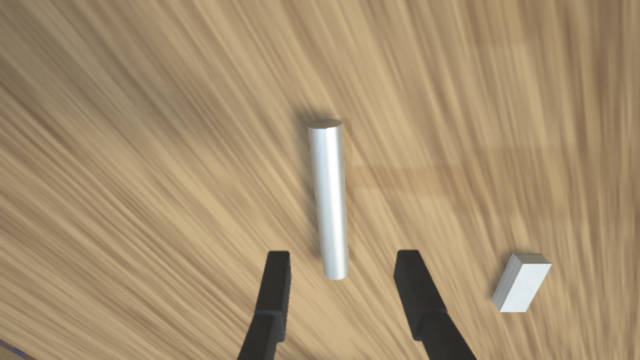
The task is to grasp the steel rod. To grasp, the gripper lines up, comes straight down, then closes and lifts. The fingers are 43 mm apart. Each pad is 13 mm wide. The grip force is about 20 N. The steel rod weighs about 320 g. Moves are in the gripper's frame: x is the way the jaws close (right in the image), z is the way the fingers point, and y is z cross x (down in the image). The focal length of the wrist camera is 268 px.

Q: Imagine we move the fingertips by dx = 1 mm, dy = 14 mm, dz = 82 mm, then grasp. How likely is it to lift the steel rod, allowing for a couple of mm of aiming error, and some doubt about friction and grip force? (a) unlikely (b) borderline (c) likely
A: c

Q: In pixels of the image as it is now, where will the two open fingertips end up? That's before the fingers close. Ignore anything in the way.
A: [303, 193] and [364, 192]

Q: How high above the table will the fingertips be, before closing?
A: 4 mm
